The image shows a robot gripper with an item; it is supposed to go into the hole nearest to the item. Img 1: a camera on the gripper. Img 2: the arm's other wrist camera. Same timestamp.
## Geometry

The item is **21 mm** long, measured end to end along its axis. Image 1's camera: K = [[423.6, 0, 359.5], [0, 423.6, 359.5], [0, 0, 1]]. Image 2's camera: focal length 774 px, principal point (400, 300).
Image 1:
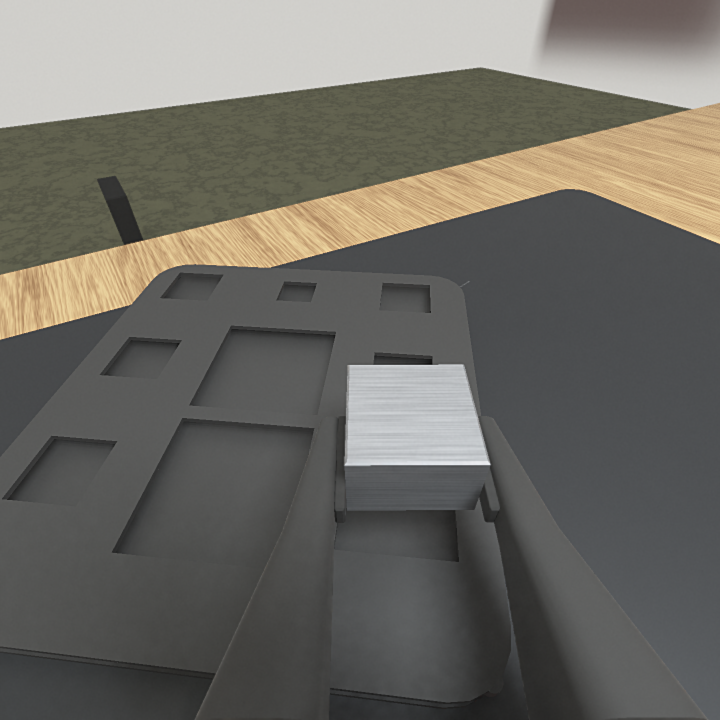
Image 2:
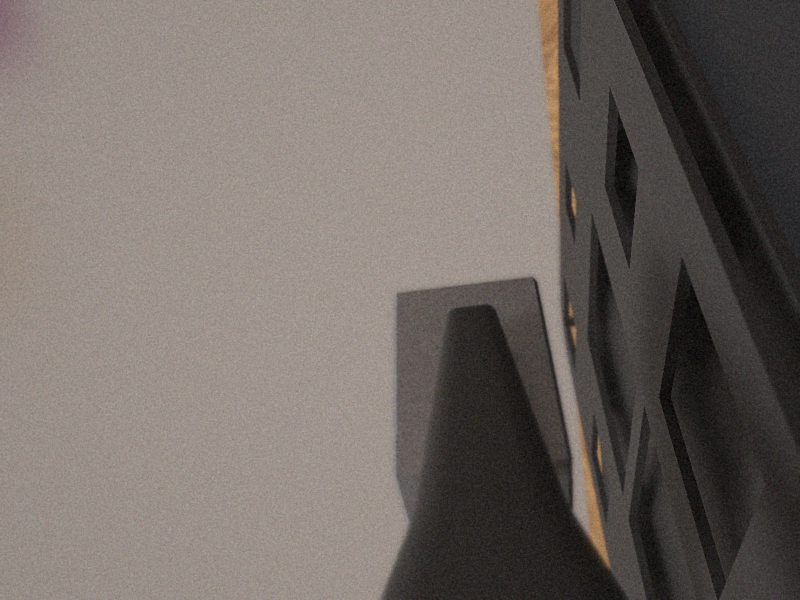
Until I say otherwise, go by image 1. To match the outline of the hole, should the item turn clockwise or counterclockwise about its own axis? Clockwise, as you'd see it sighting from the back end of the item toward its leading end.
clockwise
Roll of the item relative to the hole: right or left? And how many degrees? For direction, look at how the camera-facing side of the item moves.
right, 6 degrees
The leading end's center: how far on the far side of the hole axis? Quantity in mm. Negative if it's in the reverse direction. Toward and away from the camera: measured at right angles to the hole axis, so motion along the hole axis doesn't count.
1.5
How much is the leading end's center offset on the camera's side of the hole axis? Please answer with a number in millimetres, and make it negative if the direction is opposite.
-1.5
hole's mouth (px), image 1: (397, 498)
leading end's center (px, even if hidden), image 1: (405, 457)
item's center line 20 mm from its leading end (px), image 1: (410, 410)
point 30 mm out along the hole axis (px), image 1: (404, 438)
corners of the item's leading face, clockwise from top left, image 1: (351, 415), (451, 414), (471, 509), (349, 509)
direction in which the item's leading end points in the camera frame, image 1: [0.01, 0.74, 0.68]
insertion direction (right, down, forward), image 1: [0.01, 0.74, 0.68]
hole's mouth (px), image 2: (700, 431)
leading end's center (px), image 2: (556, 432)
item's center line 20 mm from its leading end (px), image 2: (416, 446)
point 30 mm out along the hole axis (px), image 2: (484, 451)
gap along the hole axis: 19.6 mm
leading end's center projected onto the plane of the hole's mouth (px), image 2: (698, 418)
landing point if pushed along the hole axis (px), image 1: (401, 494)
